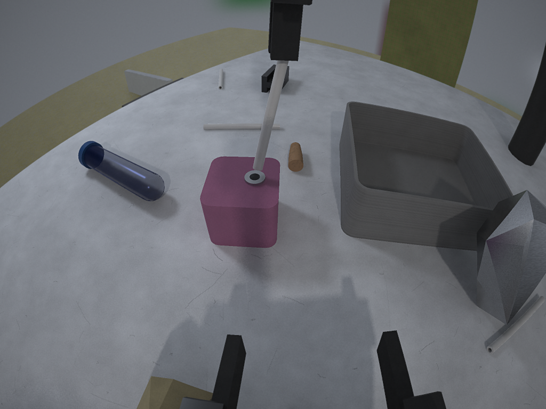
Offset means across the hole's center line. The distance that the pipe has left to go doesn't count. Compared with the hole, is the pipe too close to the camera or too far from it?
Too far
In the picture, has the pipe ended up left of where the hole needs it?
No
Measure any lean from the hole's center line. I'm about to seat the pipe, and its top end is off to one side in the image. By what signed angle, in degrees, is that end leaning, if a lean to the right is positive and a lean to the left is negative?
13°
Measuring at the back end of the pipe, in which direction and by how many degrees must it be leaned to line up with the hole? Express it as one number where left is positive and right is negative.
+13°
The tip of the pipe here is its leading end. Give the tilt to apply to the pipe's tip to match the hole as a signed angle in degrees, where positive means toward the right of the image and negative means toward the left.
+13°
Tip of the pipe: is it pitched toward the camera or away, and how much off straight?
Toward, 15°
